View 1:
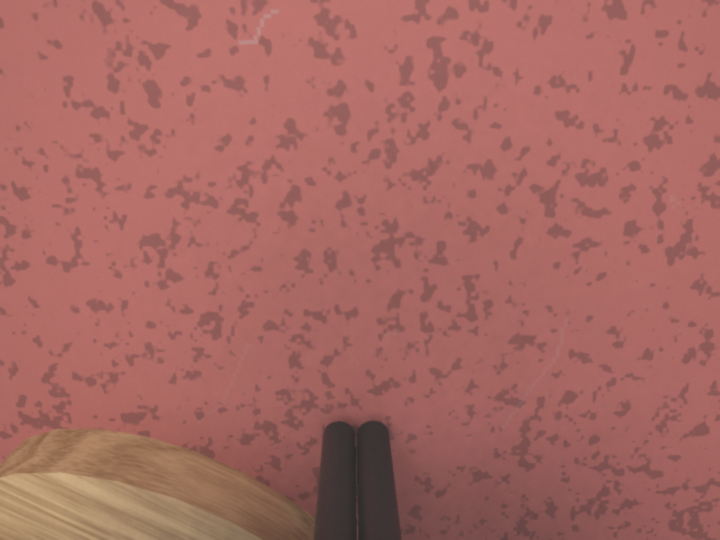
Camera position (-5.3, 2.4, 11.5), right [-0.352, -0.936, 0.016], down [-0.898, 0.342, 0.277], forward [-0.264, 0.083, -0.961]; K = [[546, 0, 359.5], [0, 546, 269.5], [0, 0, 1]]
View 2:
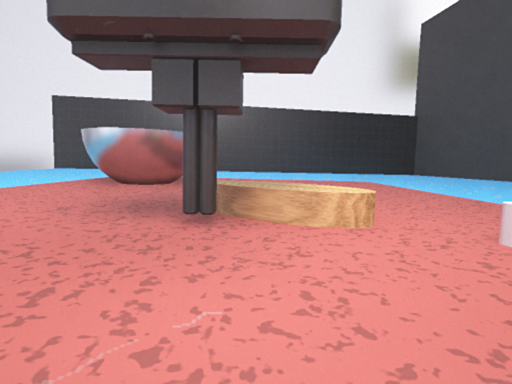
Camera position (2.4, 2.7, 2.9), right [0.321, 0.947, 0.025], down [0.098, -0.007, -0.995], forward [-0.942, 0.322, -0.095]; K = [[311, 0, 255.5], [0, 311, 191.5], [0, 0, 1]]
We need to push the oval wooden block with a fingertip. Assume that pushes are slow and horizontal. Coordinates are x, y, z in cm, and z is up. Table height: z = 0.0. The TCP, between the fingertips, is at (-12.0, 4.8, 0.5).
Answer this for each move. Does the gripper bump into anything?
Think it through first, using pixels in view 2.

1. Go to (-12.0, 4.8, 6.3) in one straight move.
Path of the gripper's tip: (199, 213) to (200, 85)
Height above the table: 0.5 cm to 6.3 cm
Nothing is in the way.
Answer: No
